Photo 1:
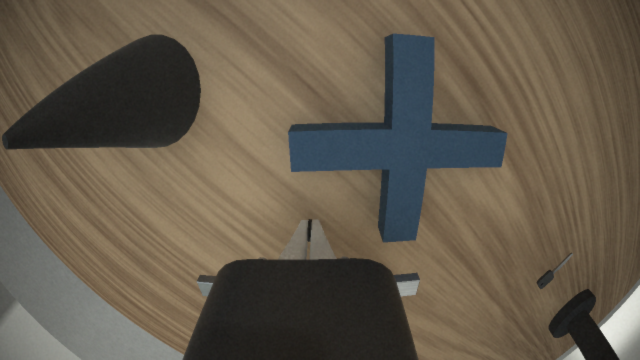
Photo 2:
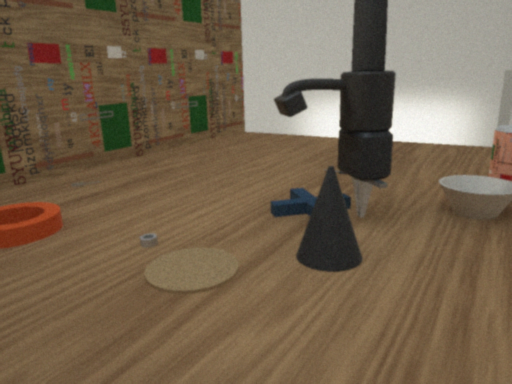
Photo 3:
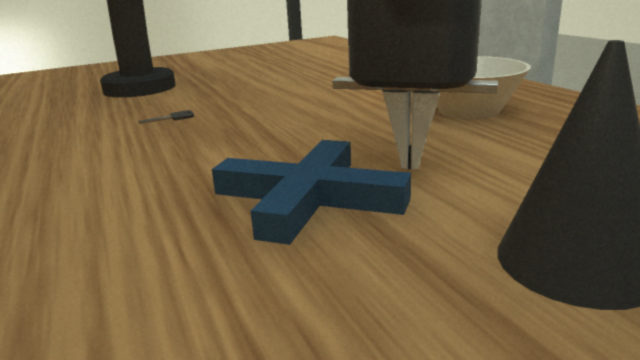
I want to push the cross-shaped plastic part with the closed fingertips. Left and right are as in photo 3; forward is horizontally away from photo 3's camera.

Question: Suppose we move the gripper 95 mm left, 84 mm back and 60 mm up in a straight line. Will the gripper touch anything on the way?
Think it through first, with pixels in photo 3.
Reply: Path of the gripper's tip: (410, 167) to (250, 129)
Height above the table: 4 mm to 64 mm
Nothing is in the way.
Answer: No.
